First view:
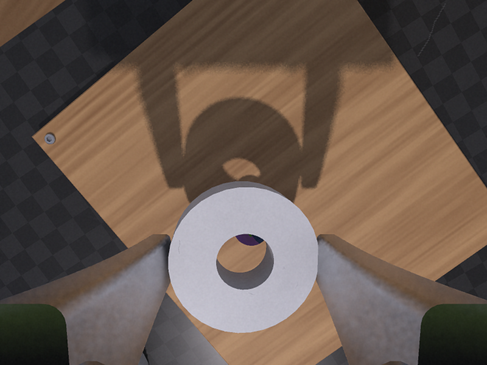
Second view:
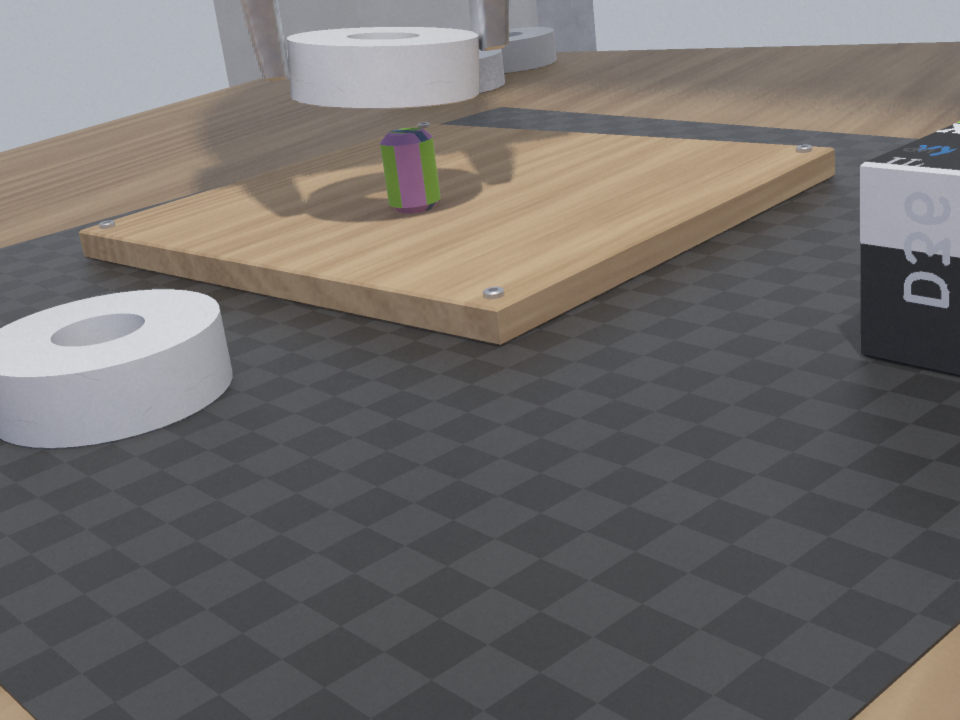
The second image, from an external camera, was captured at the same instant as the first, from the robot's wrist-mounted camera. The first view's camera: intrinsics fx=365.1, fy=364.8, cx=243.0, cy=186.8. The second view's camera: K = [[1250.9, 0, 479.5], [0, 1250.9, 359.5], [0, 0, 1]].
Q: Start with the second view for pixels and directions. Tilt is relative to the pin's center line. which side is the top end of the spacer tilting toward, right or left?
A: right
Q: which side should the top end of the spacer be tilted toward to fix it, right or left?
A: left
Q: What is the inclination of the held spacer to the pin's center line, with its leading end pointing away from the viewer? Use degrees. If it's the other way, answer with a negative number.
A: -1
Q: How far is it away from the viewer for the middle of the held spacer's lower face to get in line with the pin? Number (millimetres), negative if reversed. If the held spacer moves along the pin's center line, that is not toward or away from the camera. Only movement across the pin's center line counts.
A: 4
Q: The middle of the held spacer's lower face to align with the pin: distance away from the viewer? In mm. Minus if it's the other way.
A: 4
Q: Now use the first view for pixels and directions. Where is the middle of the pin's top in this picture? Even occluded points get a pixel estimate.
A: (251, 229)
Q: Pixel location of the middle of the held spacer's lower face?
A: (240, 247)
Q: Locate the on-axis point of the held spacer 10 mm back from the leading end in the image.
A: (244, 258)
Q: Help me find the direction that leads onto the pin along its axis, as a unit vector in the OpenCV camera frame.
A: [0.00, -0.15, 0.99]
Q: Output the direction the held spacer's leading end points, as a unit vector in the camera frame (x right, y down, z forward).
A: [-0.11, -0.14, 0.98]
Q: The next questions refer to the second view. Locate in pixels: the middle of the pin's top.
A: (405, 131)
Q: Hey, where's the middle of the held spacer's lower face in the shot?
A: (385, 94)
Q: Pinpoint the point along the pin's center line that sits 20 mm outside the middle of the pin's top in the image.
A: (393, 46)
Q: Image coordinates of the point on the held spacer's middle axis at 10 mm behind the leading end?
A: (383, 51)
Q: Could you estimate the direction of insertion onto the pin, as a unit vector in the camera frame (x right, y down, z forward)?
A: [0.12, 0.92, 0.36]
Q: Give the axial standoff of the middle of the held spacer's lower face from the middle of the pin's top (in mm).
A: 10
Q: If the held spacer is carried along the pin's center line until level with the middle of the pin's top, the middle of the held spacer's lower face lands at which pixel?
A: (391, 136)
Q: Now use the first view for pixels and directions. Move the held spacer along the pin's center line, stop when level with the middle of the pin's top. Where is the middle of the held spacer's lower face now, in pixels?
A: (240, 239)
